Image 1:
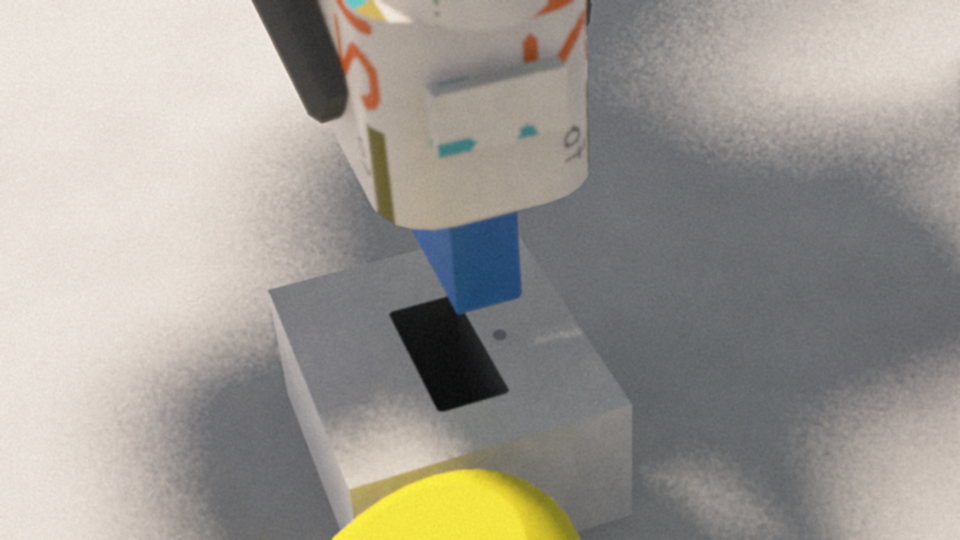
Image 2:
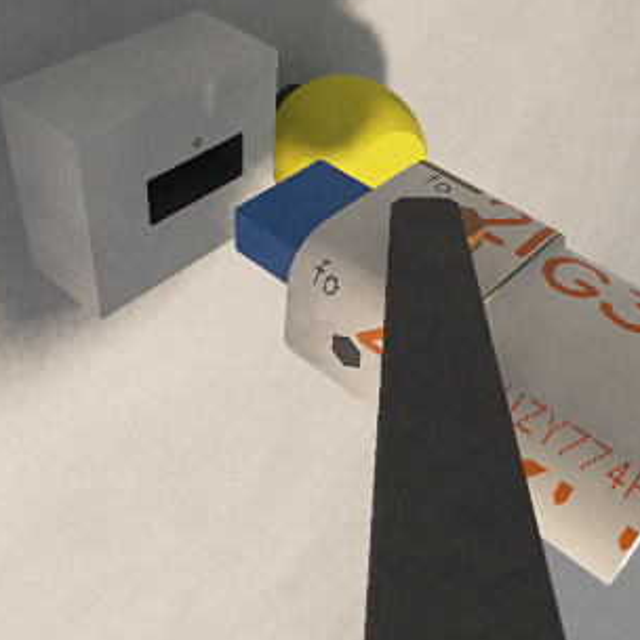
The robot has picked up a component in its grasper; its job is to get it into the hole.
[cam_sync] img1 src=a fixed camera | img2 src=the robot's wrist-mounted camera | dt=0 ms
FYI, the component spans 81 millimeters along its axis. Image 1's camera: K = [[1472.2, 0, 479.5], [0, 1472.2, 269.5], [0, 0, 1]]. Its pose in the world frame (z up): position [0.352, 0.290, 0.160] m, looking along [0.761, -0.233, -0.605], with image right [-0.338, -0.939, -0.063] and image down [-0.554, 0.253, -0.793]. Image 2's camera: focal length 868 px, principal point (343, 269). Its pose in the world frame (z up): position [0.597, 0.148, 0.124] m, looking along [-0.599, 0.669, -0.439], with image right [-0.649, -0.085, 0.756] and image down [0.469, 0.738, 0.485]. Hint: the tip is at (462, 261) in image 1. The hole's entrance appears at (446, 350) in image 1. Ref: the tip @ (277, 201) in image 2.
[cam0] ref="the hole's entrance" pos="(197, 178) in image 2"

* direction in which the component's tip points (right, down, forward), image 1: [0.06, 0.79, 0.61]
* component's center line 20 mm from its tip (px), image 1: (451, 135)
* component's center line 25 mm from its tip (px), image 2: (384, 268)
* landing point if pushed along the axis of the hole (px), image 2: (210, 160)
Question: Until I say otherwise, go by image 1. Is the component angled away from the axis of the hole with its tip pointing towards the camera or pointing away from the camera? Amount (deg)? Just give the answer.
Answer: 0 degrees
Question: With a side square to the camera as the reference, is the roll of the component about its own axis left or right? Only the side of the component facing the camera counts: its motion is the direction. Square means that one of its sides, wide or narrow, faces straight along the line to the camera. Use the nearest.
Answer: right
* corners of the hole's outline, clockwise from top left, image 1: (387, 312), (454, 294), (510, 392), (438, 413)
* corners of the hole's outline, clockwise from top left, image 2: (146, 181), (243, 130), (243, 175), (150, 227)
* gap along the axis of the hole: 17.6 mm
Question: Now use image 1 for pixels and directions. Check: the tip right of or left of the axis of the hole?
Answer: right
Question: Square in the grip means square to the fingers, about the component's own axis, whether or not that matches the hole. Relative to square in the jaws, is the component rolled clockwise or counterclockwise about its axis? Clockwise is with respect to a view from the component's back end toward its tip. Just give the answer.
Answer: clockwise
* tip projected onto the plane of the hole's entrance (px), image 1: (471, 359)
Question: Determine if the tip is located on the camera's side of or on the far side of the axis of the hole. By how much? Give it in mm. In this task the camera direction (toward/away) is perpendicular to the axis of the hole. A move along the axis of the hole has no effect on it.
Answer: 2.4 mm to the camera's side
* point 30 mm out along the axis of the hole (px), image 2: (315, 253)
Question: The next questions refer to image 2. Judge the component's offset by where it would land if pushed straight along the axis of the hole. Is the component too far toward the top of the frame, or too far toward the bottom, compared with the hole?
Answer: Too far toward the top
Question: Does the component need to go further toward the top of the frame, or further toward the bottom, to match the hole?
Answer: Further toward the bottom
